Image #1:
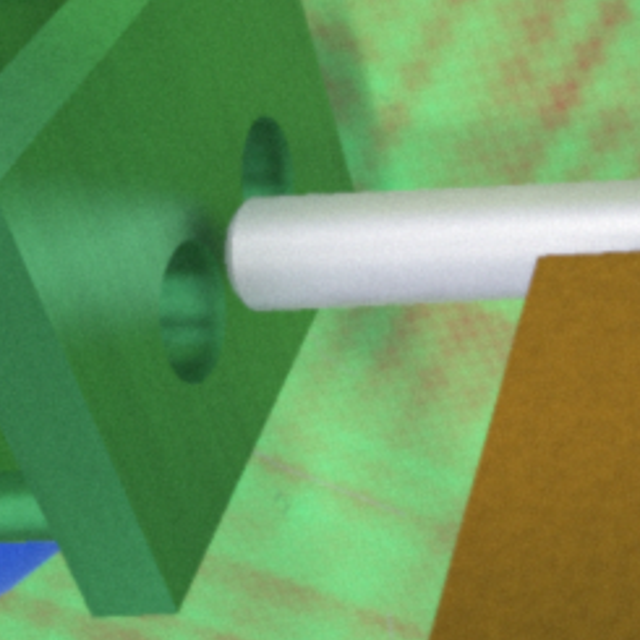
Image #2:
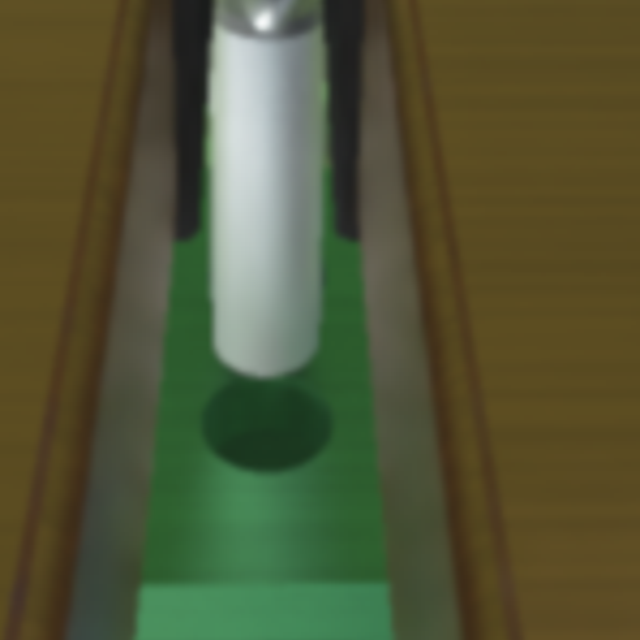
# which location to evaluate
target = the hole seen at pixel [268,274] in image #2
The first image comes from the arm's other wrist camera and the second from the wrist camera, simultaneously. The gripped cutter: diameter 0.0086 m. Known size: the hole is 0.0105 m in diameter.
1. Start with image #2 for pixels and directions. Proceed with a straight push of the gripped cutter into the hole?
No. Move the gripped cutter 10.6 mm farther from the camera. Then slide it straight in.
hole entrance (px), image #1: (269, 179)
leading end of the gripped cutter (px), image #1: (245, 254)
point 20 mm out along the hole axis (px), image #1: (511, 168)
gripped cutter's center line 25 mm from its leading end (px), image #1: (572, 239)
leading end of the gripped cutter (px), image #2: (266, 345)
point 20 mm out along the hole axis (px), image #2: (269, 84)
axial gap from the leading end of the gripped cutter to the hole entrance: 1.6 mm
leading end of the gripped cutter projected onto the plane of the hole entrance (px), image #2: (266, 360)
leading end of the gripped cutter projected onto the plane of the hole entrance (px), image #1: (224, 255)
